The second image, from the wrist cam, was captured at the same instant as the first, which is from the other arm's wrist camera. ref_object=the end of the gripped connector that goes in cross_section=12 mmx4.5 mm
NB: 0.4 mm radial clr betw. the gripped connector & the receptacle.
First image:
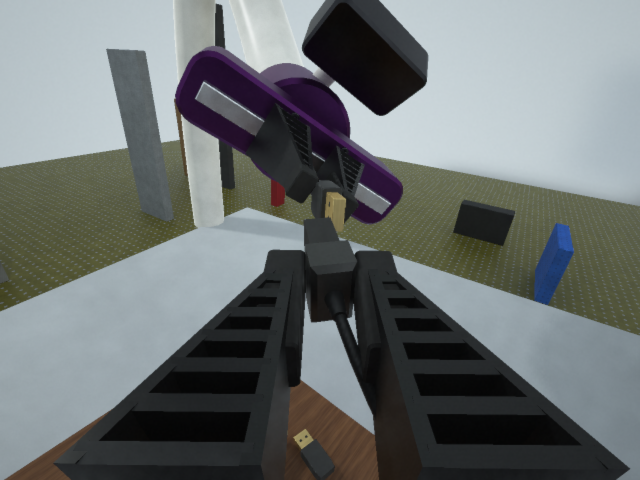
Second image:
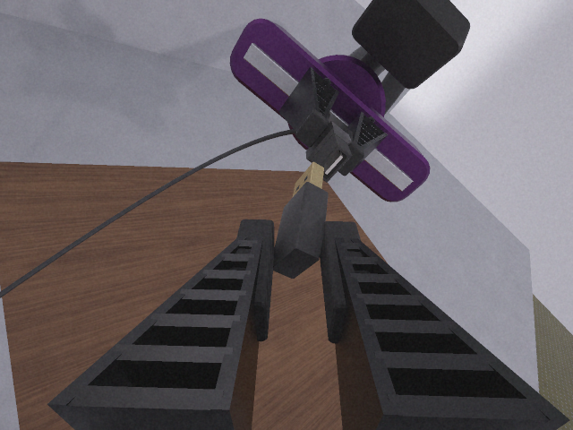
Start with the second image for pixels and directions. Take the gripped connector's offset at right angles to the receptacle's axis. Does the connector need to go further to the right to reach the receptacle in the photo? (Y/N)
Y
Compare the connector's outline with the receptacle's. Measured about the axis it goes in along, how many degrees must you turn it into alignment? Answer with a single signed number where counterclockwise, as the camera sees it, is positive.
-6 degrees
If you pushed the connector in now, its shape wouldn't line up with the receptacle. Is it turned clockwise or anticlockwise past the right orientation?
It's turned anticlockwise past it.
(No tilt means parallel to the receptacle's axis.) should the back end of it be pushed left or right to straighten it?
right
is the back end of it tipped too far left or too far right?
left
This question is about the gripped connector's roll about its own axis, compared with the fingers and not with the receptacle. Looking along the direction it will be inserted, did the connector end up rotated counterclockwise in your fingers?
No
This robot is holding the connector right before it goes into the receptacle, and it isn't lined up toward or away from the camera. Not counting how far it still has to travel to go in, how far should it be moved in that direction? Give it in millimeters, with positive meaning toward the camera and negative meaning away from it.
-6.2 mm
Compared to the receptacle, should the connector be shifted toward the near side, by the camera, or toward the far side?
Toward the far side, 6.2 mm.
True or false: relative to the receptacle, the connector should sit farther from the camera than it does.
True
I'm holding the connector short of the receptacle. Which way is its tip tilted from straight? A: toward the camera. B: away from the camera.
A
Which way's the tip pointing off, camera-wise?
Toward the camera.
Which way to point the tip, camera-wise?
Away from the camera.
